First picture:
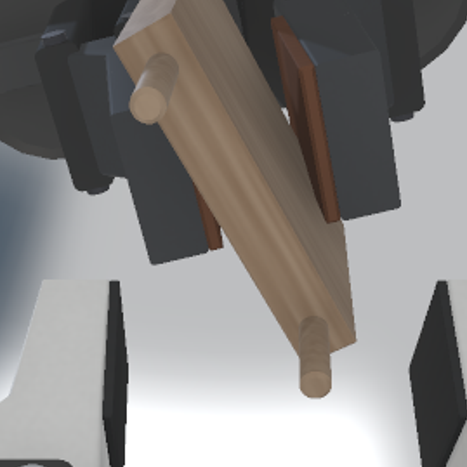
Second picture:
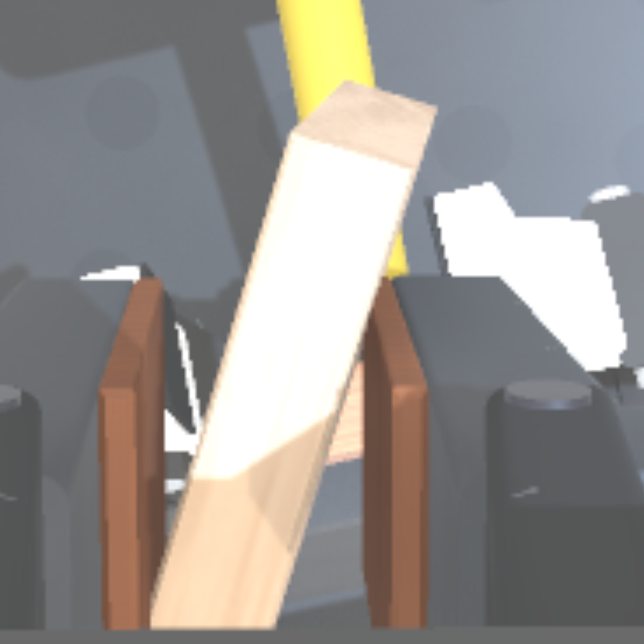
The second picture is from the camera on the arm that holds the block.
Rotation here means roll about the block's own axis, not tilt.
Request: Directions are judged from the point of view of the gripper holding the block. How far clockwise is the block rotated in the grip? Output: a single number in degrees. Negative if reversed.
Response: 17
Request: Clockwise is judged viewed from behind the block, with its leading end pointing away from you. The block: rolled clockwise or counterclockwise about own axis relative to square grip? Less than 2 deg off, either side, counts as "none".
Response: clockwise
